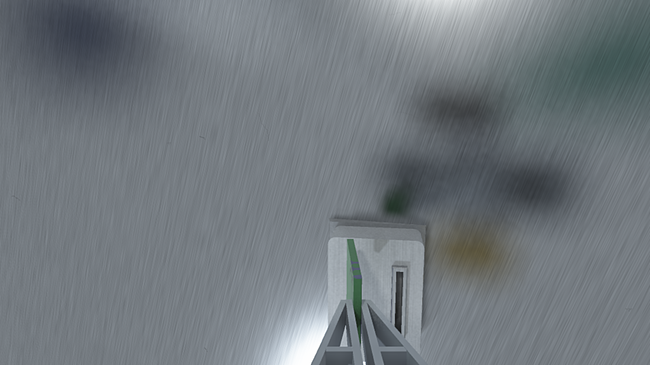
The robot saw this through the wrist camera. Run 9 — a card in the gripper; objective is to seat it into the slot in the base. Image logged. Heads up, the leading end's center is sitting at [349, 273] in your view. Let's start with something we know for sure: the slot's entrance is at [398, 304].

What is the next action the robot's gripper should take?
Tilt the card's back end 8.9 deg left, pivoting on its leading end. Move the card 17 mm right and 14 mm away from the camera. Then push it straight in.
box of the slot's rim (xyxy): [394, 271, 403, 335]
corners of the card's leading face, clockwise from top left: [346, 238], [353, 238], [352, 308], [346, 308]
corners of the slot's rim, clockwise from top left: [396, 271], [403, 271], [401, 335], [394, 335]
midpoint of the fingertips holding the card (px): [355, 309]
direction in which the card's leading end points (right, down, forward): [0.00, -0.17, 0.99]
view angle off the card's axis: 22.5 deg
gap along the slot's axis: 13 mm
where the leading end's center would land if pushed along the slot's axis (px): [353, 260]
